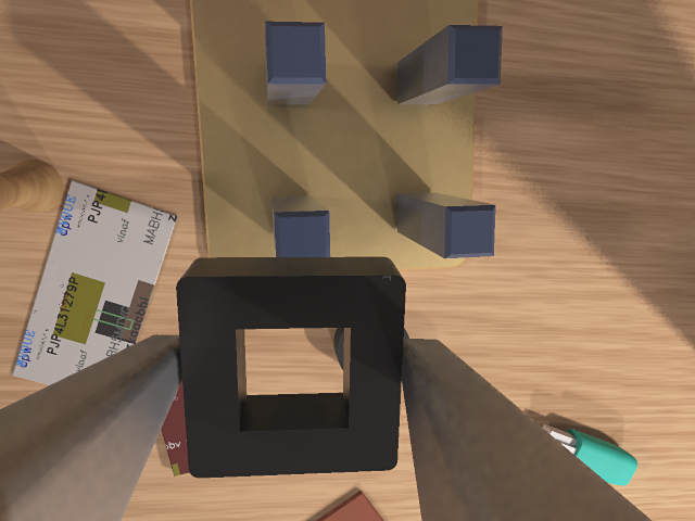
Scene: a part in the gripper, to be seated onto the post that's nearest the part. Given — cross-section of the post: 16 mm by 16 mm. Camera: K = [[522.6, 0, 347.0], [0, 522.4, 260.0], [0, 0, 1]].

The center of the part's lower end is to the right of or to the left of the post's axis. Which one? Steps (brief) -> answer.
Leading end at (294, 349), post at (303, 239)
Gap along the axis ≈ 63.9 mm
Pushed straight on, it lands at (283, 271)
Its miss has a component of 20.6 px to the left
Scale that way ≈ 3.47 px/mm
Offset = 20.6 / 3.47 = 5.9 mm
Final answer: left
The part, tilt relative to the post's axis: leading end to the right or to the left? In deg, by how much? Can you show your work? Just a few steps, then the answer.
Leading end at (294, 349)
10 mm back along its center line: (294, 377)
If it were straight, that would be at (298, 372)
The difference has a component of 4.3 px to the left
At about 6.57 px/mm, that's 4.3 / 6.57 = 0.7 mm
Its back end leans asin(0.7 / 10) = 4° that way, so its leading end points to the right
Final answer: 4 degrees right
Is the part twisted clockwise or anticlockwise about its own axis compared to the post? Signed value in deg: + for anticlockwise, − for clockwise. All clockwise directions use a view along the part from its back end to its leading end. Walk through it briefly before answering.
Across its leading end, its midline runs from (196, 351) to (389, 347)
Matched to the post, that would run from (197, 354) to (389, 345)
So it's rolled about 2° clockwise
Final answer: -2
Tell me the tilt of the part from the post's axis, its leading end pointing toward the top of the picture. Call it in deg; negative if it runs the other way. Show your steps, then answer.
Leading end at (294, 349)
10 mm back along its center line: (294, 377)
If it were straight, that would be at (298, 372)
The difference has a component of 4.0 px toward the bottom of the picture
At about 6.14 px/mm, that's 4.0 / 6.14 = 0.7 mm
Its back end leans asin(0.7 / 10) = 4° that way, so its leading end points toward the top of the picture
Final answer: 4
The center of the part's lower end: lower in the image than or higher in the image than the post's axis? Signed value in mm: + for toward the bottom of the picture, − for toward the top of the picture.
9.2
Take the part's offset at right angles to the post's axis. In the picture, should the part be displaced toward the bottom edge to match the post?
No
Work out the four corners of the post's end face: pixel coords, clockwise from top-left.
(279, 217), (324, 216), (326, 260), (281, 262)
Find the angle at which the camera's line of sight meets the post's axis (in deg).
10
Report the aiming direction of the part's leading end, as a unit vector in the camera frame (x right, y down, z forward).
[-0.09, -0.26, 0.96]
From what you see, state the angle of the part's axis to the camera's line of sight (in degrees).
24
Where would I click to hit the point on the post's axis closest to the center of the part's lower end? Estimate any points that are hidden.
(329, 296)
